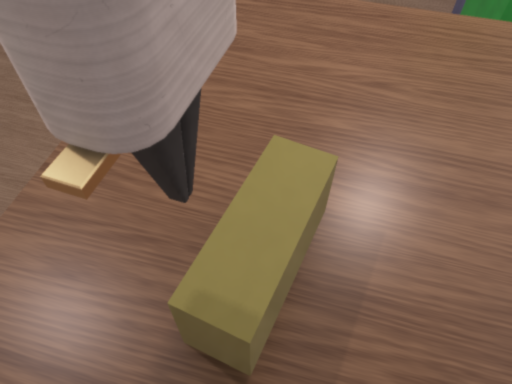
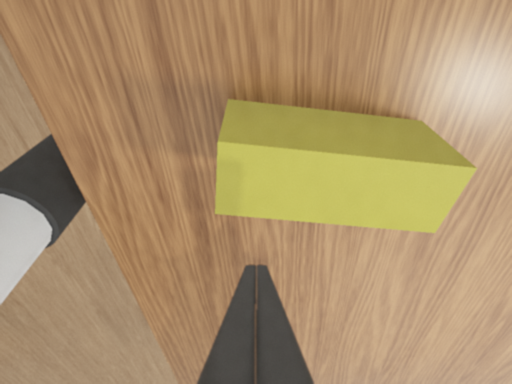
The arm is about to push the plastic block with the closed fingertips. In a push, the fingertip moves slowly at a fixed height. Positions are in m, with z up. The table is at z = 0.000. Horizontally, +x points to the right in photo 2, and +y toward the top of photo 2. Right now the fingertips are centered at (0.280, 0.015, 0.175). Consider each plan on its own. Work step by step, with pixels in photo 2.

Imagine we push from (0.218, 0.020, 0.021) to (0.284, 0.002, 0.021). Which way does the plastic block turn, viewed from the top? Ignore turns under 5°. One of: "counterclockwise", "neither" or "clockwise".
Center of mass: (327, 163)
Path: (181, 116) to (261, 136)
Looking along the push, its line passes 0.001 m left of the center of mass.
That leaves almost no lever to turn it.
Answer: neither

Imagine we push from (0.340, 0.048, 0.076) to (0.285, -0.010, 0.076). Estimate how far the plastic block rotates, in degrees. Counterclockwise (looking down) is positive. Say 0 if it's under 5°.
Center of mass: (327, 163)
Path: (355, 106) to (264, 184)
Looking along the push, its line passes 0.041 m right of the center of mass.
Pushing on the right turns it counterclockwise.
Answer: 23

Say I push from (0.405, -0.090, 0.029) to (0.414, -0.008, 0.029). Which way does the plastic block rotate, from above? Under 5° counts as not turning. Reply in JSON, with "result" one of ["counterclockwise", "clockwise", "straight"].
Center of mass: (327, 163)
Path: (379, 223) to (413, 151)
Looking along the push, its line passes 0.075 m right of the center of mass.
Pushing on the right turns it counterclockwise.
Answer: {"result": "counterclockwise"}

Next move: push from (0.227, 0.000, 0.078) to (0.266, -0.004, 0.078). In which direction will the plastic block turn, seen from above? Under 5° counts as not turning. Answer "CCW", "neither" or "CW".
Center of mass: (327, 163)
Path: (182, 173) to (237, 178)
Looking along the push, its line passes 0.001 m left of the center of mass.
That leaves almost no lever to turn it.
Answer: neither
